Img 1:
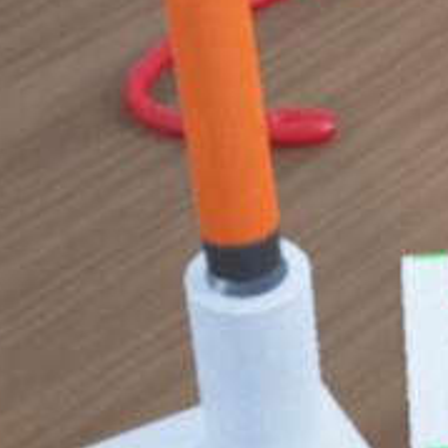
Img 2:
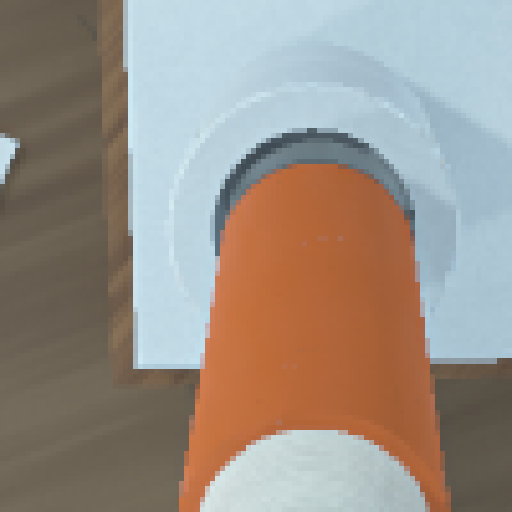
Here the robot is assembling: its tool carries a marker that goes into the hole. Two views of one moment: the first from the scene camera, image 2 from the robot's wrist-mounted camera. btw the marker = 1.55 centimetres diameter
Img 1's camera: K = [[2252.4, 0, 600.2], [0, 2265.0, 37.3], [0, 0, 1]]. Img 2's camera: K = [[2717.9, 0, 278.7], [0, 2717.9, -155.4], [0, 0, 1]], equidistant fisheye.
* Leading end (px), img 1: (245, 263)
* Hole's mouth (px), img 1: (247, 271)
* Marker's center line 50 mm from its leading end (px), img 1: (212, 44)
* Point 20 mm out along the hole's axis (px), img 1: (237, 192)
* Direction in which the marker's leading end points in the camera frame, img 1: [0.05, 0.88, 0.47]
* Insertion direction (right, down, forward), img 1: [0.01, 0.84, 0.54]
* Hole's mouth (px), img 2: (313, 229)
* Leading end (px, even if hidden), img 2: (317, 229)
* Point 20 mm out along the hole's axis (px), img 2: (313, 265)
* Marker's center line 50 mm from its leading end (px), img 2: (315, 405)
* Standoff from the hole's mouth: 2.4 mm
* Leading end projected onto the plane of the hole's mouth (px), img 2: (317, 225)
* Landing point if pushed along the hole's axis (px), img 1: (246, 273)
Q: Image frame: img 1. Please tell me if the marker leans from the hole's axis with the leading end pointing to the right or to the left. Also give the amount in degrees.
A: Right, 1 degree
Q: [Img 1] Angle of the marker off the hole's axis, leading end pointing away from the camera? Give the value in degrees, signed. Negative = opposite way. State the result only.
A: -5
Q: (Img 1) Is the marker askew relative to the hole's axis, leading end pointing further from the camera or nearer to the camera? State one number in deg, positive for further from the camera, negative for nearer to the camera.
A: -5
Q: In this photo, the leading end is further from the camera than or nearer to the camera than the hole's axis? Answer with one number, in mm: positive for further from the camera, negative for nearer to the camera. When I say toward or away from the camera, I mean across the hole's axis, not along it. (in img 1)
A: -0.4
